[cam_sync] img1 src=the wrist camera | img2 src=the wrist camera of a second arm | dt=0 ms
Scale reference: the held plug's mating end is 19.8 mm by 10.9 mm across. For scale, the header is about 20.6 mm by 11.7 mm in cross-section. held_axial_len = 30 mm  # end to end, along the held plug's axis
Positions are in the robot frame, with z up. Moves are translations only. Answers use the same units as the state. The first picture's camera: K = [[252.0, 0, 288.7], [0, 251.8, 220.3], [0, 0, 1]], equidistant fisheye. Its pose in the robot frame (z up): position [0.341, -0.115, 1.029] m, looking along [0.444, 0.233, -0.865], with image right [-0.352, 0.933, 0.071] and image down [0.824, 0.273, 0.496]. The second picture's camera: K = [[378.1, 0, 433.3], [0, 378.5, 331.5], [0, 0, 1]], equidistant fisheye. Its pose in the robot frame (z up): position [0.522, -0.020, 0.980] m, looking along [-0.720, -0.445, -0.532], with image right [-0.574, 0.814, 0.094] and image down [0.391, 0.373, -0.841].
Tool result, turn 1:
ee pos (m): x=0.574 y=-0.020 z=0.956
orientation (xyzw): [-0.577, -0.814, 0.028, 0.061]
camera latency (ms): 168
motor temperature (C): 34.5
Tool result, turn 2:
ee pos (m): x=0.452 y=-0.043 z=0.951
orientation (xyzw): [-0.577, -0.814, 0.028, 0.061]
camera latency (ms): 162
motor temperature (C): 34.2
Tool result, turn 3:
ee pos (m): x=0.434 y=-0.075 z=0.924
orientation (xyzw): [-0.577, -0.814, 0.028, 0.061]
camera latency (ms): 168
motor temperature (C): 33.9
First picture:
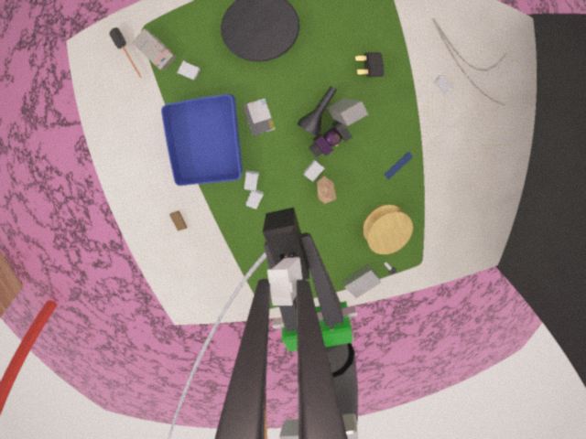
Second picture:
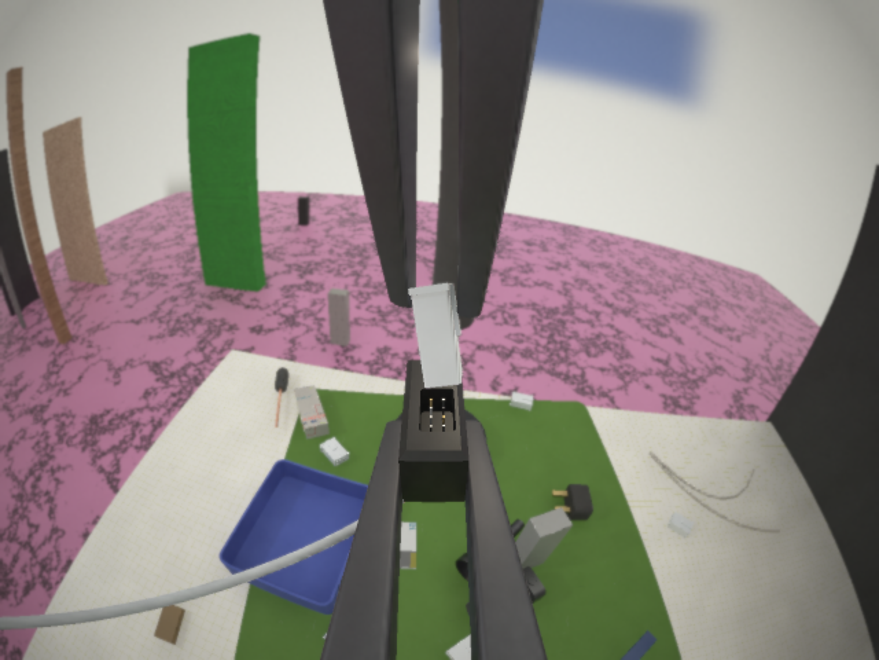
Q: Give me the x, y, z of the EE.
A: x=0.434 y=-0.075 z=0.924

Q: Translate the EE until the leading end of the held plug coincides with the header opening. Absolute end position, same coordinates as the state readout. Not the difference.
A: x=0.436 y=-0.075 z=0.913
